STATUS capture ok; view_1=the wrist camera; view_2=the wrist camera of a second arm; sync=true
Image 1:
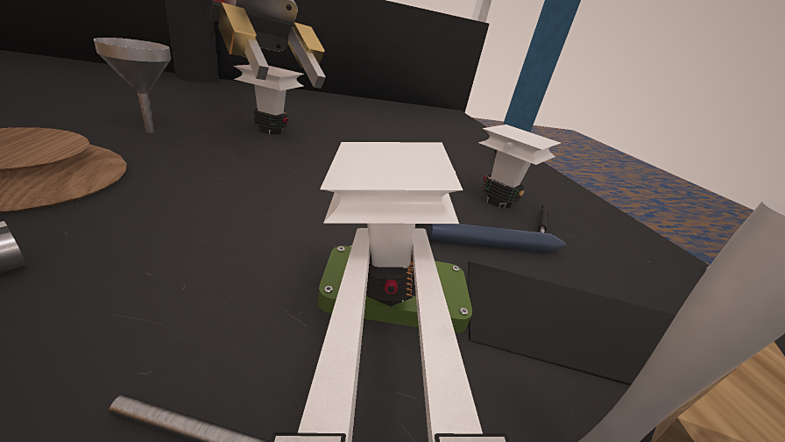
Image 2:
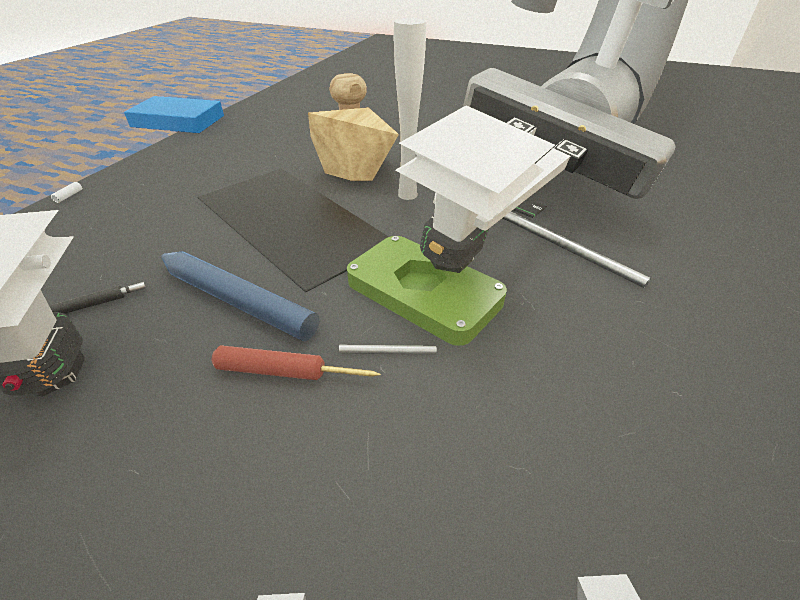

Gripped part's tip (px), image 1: (391, 288)
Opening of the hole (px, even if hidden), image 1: (403, 280)
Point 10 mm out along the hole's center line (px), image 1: (406, 267)
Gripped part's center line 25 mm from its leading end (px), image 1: (391, 249)
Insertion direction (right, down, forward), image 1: [-0.17, 0.85, 0.50]
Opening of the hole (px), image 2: (420, 274)
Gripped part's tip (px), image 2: (448, 257)
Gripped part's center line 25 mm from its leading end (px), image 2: (458, 222)
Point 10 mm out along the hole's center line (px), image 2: (420, 260)
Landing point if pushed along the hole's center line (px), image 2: (447, 266)
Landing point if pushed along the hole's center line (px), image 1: (388, 297)
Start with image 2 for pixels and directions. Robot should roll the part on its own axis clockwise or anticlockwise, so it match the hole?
clockwise
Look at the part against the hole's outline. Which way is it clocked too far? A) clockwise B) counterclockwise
B
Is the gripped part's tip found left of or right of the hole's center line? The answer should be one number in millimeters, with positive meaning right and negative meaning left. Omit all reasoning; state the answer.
15.5
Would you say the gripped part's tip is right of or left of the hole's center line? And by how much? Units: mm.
15.5 mm right
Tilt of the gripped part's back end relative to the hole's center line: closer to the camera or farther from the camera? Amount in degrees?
5.4° closer
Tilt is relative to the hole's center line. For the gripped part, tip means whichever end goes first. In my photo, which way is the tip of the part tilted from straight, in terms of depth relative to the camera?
Away from the camera
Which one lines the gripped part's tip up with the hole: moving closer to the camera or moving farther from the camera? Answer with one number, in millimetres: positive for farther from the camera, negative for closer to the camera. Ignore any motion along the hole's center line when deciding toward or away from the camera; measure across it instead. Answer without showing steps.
-9.3
